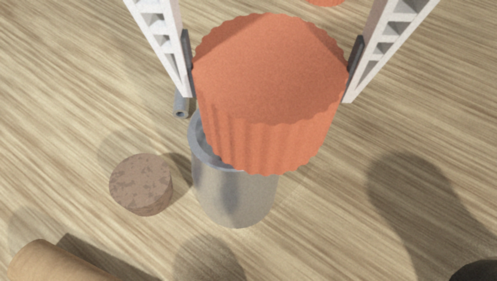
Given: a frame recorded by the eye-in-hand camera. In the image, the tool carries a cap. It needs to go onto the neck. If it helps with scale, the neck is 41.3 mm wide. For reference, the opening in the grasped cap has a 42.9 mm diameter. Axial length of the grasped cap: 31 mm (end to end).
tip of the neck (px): [234, 128]
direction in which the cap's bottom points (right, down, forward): [-0.02, 0.54, 0.84]
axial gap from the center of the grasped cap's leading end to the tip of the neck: 14.0 mm
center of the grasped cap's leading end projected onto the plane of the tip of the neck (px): [262, 139]
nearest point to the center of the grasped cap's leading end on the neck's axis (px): [233, 108]
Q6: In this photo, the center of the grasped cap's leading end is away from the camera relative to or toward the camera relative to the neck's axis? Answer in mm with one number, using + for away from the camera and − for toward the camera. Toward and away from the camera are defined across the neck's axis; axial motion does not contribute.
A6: -5.4
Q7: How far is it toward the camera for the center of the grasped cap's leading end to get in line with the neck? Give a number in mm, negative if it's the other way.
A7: -5.4
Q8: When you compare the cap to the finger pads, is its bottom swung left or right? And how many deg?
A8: 0.0°
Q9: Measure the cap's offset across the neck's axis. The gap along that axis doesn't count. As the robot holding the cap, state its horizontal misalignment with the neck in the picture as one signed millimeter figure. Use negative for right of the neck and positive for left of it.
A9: -12.5 mm
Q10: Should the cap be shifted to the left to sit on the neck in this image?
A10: Yes
